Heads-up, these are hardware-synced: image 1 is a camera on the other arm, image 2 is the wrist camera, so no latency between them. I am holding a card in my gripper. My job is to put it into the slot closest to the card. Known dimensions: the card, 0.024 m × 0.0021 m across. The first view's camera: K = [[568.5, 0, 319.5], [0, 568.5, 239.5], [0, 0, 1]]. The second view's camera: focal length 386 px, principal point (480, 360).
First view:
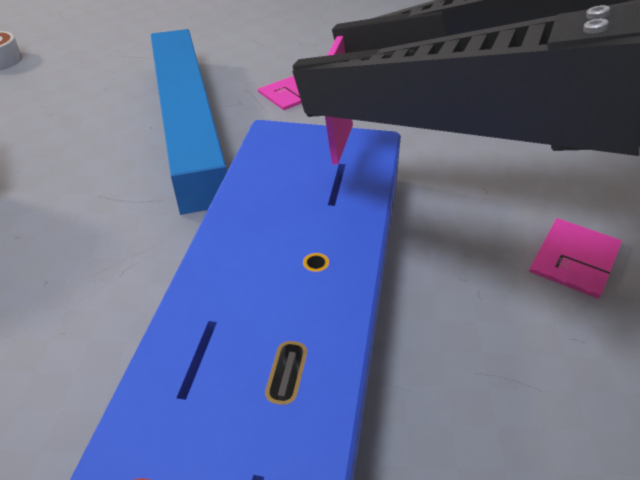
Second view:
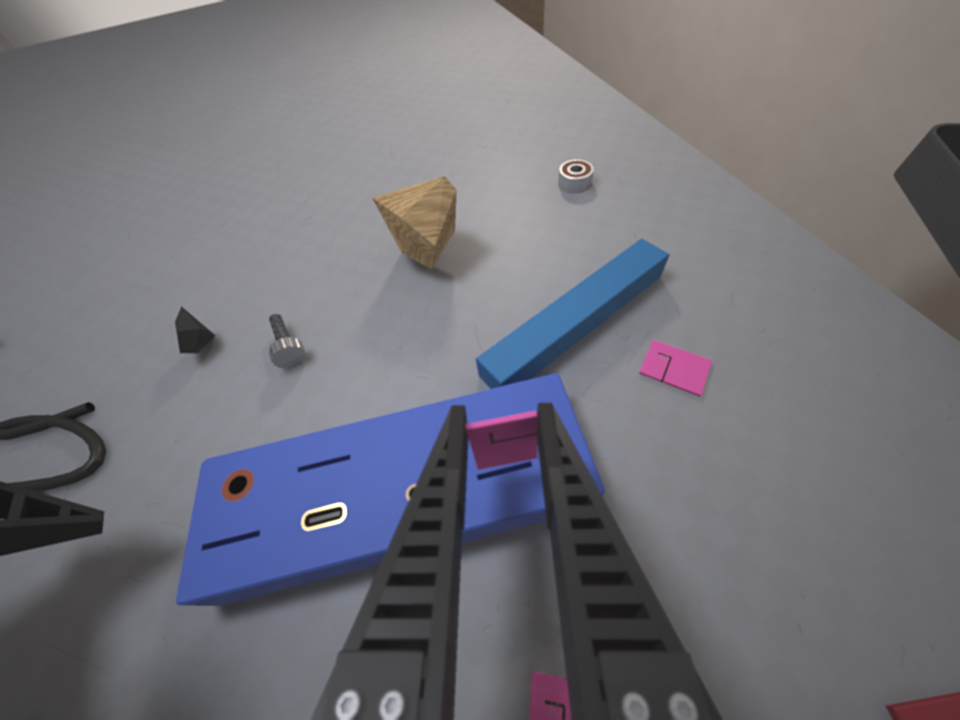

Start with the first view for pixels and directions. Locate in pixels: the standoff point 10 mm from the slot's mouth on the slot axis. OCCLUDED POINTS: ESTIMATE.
(337, 160)
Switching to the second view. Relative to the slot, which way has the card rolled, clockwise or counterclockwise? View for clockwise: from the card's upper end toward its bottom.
clockwise
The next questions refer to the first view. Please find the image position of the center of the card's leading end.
(342, 144)
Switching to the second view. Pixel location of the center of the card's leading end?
(507, 462)
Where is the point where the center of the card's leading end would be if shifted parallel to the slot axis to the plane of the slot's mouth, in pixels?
(508, 473)
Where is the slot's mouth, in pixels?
(504, 470)
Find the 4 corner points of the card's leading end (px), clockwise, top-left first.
(477, 465), (536, 453), (537, 458), (477, 470)
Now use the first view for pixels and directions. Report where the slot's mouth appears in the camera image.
(337, 183)
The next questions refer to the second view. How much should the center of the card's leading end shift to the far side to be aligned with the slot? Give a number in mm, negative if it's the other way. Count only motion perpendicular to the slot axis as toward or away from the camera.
+1.5
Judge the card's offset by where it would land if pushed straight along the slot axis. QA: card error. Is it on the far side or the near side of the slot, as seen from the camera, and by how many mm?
Near side, 1.5 mm
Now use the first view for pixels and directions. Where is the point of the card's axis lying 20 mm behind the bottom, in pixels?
(336, 89)
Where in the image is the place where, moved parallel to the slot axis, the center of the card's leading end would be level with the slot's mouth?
(342, 182)
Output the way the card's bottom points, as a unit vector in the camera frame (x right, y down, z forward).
[0.13, 0.74, 0.66]
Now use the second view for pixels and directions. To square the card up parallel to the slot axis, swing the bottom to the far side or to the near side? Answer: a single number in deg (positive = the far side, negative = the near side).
+7
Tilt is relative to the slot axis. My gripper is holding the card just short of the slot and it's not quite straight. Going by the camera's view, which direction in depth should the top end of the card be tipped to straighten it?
Toward the camera
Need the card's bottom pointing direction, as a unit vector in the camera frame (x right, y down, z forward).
[0.12, 0.64, 0.76]
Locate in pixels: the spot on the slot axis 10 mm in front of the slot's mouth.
(503, 463)
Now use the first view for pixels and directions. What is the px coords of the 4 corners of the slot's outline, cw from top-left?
(338, 163), (345, 164), (334, 206), (327, 205)
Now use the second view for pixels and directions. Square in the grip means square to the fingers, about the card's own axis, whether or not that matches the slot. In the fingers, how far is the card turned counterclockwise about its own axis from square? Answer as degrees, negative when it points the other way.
+9
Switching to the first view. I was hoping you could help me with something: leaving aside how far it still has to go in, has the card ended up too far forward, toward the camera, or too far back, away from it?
back
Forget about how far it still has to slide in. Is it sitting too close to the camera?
No
